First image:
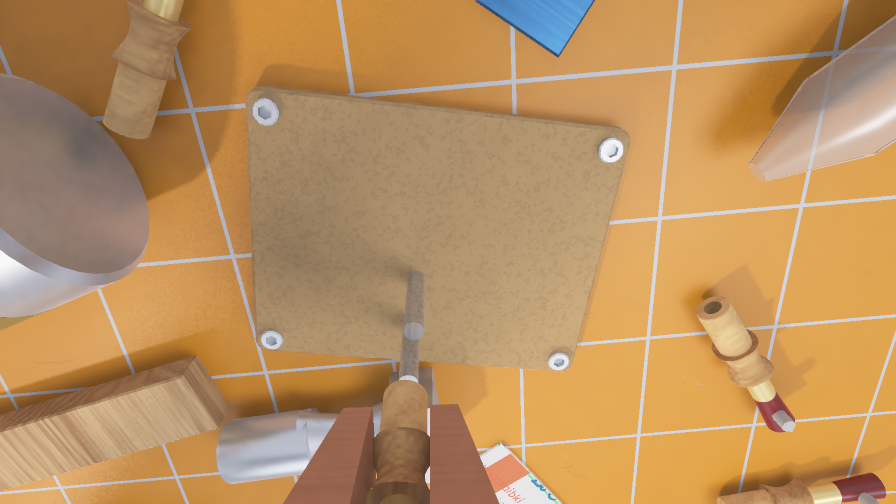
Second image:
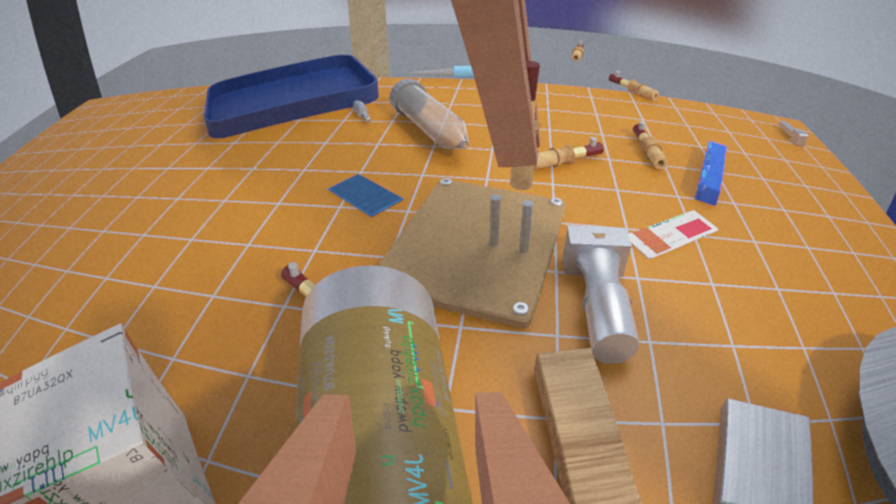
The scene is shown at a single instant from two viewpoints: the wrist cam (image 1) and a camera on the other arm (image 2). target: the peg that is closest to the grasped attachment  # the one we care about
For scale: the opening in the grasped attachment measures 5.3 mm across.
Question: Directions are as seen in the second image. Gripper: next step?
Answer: Move the grasped attachment 4 mm right. Then guide it straight on.
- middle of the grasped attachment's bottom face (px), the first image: (405, 396)
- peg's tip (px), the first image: (408, 383)
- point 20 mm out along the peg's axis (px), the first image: (405, 443)
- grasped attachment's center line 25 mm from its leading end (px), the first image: (400, 486)
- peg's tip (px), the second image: (528, 203)
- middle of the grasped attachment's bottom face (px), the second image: (521, 184)
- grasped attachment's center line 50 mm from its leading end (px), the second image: (528, 79)
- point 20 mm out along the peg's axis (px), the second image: (531, 165)
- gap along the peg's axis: 10 mm
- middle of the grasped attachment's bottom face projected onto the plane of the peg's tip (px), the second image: (519, 202)
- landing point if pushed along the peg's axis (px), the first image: (407, 370)
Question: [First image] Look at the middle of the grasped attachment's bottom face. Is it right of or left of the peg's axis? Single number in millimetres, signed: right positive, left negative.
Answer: 0
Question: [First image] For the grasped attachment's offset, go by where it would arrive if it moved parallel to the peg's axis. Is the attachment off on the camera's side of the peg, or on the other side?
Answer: the camera's side
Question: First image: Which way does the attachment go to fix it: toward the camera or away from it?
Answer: Away from the camera, 4 mm.
